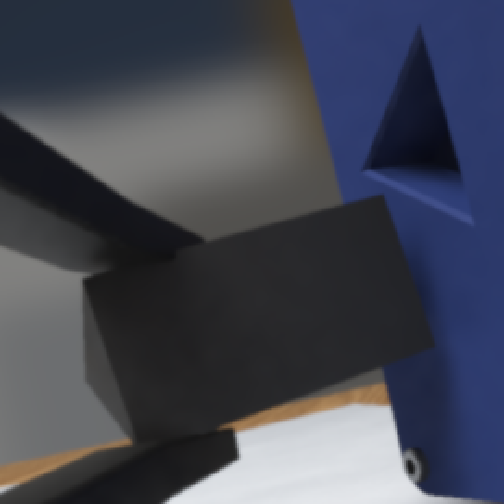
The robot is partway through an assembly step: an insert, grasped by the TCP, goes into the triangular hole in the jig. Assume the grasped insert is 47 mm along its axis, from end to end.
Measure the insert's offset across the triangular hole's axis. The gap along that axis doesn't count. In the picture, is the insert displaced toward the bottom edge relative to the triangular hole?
Yes
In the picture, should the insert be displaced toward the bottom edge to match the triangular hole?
No
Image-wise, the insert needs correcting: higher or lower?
Higher
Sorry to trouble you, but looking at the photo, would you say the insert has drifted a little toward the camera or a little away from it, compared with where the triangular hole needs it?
away
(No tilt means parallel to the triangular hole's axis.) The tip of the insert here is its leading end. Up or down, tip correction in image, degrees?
Down 6°
